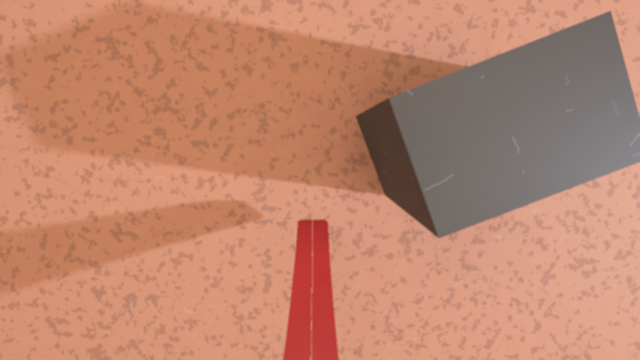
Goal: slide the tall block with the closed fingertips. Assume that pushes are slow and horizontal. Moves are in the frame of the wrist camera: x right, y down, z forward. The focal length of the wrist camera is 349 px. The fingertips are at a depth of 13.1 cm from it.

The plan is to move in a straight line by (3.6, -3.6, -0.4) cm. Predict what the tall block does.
It slides, and turns clockwise by about 15° (seen from above).

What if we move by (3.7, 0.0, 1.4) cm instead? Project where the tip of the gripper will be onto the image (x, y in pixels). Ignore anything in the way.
(402, 220)

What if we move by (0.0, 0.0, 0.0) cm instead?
(312, 223)
